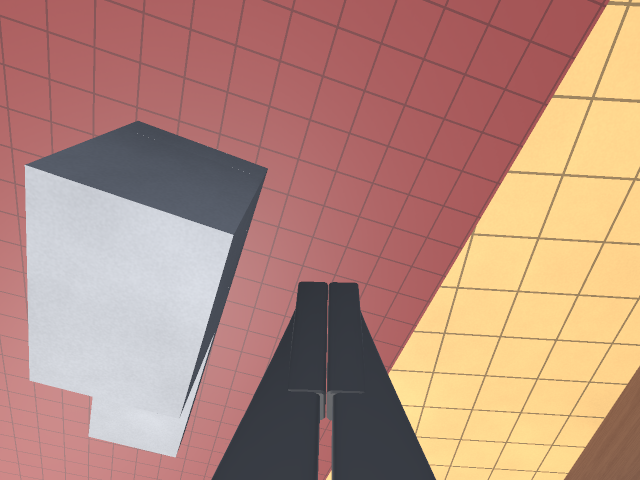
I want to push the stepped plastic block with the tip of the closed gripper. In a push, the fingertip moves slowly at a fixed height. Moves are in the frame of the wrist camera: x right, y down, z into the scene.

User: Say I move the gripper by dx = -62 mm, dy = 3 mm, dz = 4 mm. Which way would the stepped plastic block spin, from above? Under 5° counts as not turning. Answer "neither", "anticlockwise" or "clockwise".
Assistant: anticlockwise

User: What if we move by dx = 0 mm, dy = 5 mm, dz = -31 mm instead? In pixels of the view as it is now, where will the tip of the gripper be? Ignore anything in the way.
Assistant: [331, 335]

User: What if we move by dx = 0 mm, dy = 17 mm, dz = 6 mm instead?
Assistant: [327, 342]

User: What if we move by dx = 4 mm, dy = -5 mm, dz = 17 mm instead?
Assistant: [338, 275]

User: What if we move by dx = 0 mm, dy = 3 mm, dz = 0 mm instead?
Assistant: [328, 306]
